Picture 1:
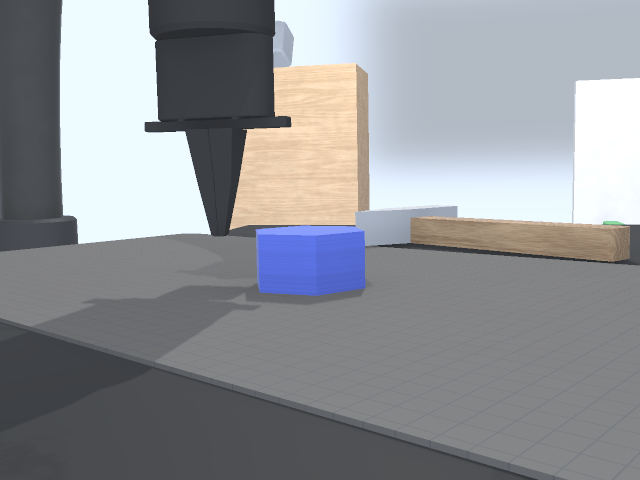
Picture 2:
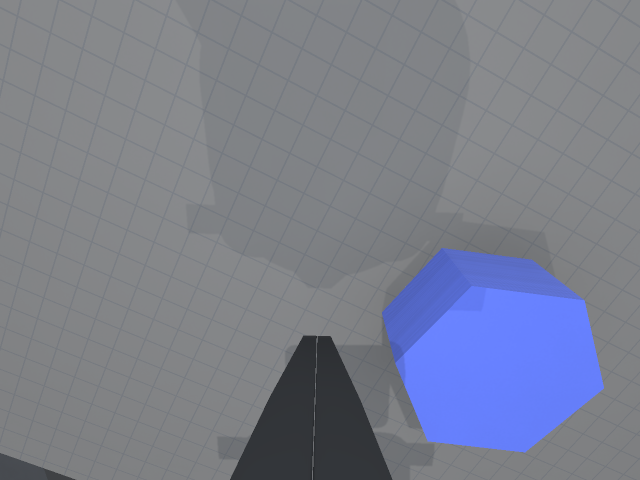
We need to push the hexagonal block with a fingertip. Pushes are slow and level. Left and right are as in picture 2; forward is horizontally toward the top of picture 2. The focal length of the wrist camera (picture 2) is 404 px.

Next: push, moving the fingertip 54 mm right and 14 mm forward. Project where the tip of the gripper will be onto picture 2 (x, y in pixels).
(493, 302)

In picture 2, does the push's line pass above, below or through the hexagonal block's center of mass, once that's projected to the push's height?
Above it

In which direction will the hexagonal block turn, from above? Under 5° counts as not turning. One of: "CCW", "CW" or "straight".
CW
